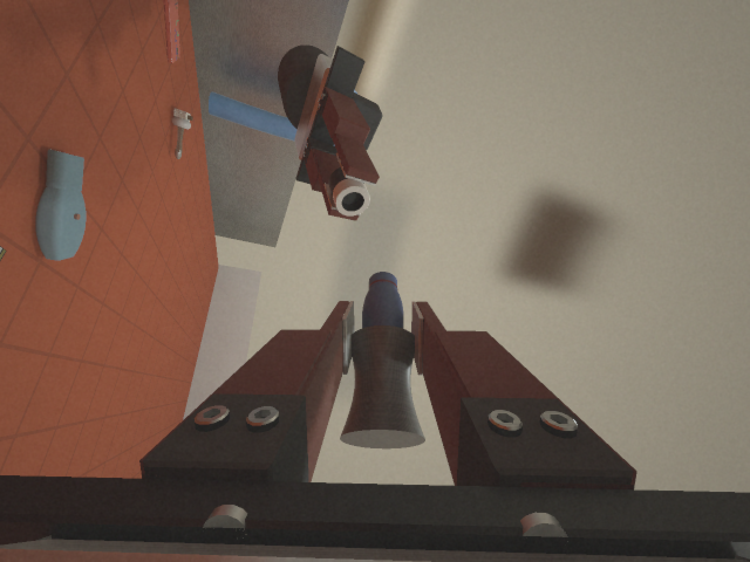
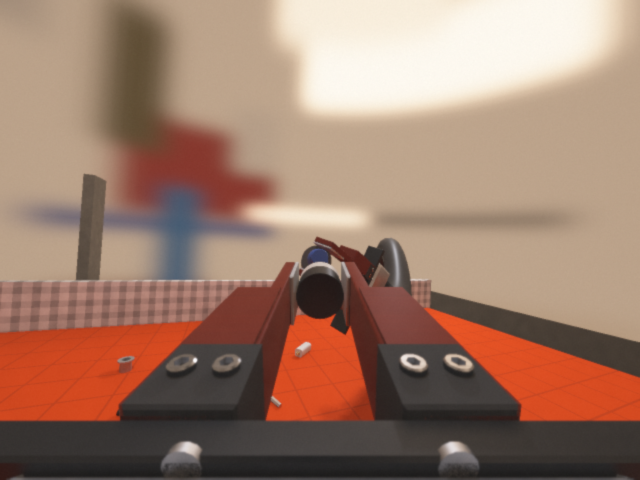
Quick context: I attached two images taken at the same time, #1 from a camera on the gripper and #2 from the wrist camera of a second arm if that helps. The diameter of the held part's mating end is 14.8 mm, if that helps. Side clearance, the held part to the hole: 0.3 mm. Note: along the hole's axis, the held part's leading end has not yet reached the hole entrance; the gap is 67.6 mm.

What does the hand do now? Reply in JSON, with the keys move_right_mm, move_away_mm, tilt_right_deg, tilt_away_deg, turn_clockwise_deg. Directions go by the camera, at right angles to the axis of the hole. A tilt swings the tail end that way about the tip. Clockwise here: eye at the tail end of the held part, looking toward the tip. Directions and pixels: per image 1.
{"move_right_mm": 0.0, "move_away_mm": 0.0, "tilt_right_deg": 16, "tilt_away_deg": 7, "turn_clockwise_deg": 0}
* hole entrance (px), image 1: [353, 202]
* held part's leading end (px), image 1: [383, 280]
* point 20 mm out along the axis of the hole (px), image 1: [360, 221]
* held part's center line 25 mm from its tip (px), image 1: [382, 321]
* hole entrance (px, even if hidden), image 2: [319, 281]
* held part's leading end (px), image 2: [319, 257]
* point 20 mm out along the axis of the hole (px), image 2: [319, 272]
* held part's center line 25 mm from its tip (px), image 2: [317, 259]
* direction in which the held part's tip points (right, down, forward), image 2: [0.09, -0.15, -0.98]
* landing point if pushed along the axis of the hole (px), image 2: [319, 281]
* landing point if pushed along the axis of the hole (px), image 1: [353, 202]
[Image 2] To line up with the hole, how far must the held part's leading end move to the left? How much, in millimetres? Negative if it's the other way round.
0.0
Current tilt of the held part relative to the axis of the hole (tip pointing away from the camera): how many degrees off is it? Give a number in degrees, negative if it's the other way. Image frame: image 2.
-17
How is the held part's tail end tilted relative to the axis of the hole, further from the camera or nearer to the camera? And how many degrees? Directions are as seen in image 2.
further, 17°
